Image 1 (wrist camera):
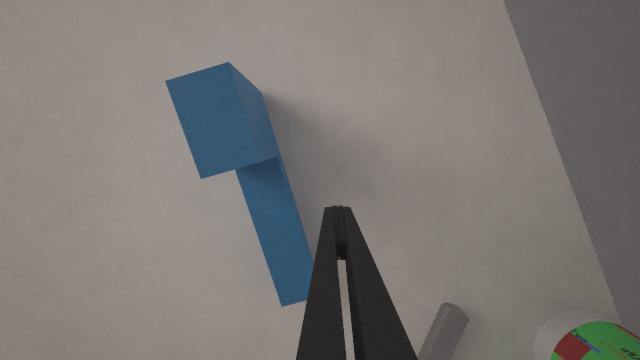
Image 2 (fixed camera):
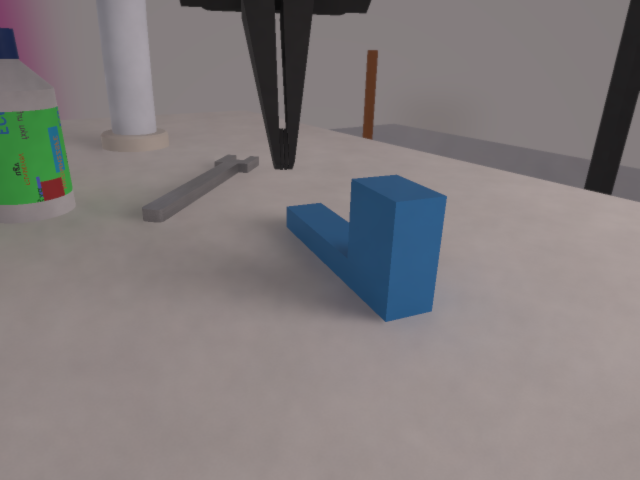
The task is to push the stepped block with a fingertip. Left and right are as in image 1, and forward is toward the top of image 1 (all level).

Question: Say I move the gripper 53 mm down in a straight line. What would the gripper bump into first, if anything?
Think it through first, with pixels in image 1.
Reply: Path of the gripper's tip: [336, 213] to [330, 191]
Height above the table: 67 mm to 14 mm
Nothing is in the way.
Answer: Nothing
